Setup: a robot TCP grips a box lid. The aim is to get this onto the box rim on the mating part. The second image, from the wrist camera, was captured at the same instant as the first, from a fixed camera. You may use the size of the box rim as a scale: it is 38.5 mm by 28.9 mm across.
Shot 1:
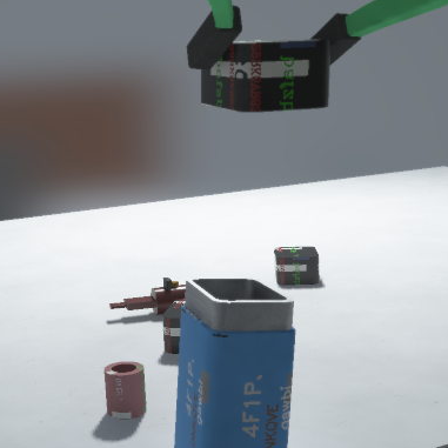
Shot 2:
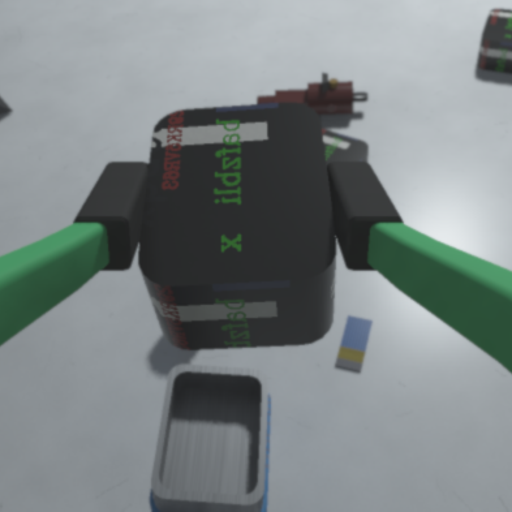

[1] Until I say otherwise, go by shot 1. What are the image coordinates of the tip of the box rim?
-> [237, 289]
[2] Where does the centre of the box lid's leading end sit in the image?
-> [261, 105]
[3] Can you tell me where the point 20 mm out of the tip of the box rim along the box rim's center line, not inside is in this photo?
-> [240, 233]
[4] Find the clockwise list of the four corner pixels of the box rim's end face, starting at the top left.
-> [183, 277], [256, 277], [298, 301], [215, 302]
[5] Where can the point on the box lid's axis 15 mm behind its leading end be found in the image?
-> [262, 61]
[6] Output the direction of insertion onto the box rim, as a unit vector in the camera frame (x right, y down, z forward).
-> [-0.04, 0.99, 0.12]
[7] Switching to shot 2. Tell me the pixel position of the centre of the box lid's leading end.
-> [245, 254]
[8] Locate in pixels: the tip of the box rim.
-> [213, 428]
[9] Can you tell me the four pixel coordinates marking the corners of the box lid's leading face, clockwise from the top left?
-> [172, 183], [317, 174], [337, 344], [158, 352]
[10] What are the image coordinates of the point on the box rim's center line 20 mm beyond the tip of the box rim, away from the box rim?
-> [212, 390]
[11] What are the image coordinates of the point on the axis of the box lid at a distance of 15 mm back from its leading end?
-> [239, 208]
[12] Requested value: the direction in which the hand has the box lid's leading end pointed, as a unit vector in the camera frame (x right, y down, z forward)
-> [0.09, 0.65, 0.75]
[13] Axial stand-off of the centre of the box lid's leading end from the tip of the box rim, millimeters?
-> 65.0 mm
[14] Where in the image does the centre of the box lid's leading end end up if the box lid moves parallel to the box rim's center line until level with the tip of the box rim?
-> [240, 410]
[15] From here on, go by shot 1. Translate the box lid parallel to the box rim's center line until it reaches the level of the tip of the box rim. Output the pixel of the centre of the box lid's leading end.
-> [250, 285]
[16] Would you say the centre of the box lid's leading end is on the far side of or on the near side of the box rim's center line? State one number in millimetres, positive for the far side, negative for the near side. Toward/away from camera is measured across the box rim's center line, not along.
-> +8.0
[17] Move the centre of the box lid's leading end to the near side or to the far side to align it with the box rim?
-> near side
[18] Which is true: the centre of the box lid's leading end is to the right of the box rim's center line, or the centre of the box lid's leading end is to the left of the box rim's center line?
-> right
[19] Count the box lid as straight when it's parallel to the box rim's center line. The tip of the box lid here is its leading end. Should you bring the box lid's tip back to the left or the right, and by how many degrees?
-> The left, 3°
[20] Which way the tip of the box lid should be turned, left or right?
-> It should be turned to the left.
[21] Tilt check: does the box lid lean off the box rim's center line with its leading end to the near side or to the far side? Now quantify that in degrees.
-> 7 degrees to the far side
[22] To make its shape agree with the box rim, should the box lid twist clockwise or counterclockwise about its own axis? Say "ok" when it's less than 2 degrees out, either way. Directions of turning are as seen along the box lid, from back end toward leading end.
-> clockwise
